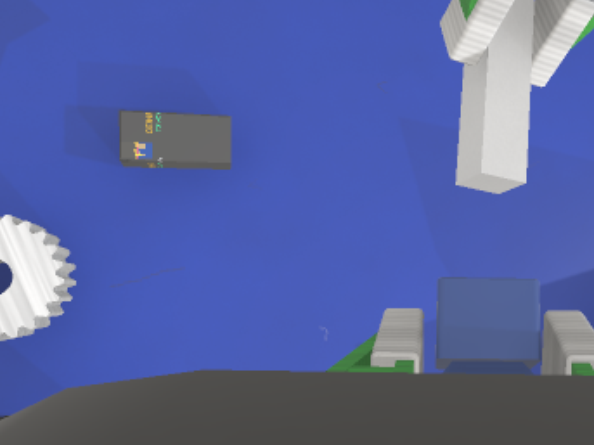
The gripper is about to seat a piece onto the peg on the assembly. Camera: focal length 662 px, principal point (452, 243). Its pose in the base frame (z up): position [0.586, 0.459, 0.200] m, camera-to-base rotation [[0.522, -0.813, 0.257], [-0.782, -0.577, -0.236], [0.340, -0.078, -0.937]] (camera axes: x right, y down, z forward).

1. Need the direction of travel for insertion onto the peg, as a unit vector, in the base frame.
[0.88, 0.47, -0.09]
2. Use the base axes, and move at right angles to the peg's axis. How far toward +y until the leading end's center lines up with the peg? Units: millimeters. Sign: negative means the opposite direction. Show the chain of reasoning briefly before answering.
Move to the right ≈ -0.2 mm, along [0.46, -0.80, 0.38]
Move away from the viewer ≈ 25.9 mm, along [0.11, -0.38, -0.92]
y: -0.2 × -0.8 + 25.9 × -0.38 = -9.7 mm
=> -9.7
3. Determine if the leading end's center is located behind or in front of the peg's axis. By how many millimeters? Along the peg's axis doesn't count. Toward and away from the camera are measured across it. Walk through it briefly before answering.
Leading end at (485, 288), peg at (490, 183)
Gap along the axis ≈ 27.0 mm
Pushed straight on, it lands at (493, 143)
Its miss has a component of 40.6 px toward the viewer
Scale that way ≈ 1.57 px/mm
Offset = 40.6 / 1.57 = 25.9 mm
=> In front, 25.9 mm
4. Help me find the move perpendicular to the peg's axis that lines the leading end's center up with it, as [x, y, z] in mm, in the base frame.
[2.7, -9.7, -23.9]
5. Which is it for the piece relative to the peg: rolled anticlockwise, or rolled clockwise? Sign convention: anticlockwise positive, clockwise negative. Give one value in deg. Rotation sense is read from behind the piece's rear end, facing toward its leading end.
27
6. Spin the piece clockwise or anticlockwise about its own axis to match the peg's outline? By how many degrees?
Clockwise, 27°
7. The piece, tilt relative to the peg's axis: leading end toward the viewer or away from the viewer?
Away
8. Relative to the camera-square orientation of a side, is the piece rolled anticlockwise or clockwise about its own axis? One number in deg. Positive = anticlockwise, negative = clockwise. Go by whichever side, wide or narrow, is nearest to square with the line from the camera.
-4
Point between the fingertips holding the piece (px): (482, 346)
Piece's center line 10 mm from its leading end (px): (485, 346)
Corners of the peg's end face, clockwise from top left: (455, 184), (481, 172), (526, 183), (498, 194)
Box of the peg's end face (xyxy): [455, 172, 526, 194]
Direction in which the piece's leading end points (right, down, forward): [0.01, -0.96, 0.29]
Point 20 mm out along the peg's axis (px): (485, 272)
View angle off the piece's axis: 77°
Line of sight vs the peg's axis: 73°
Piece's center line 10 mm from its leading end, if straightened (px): (482, 346)
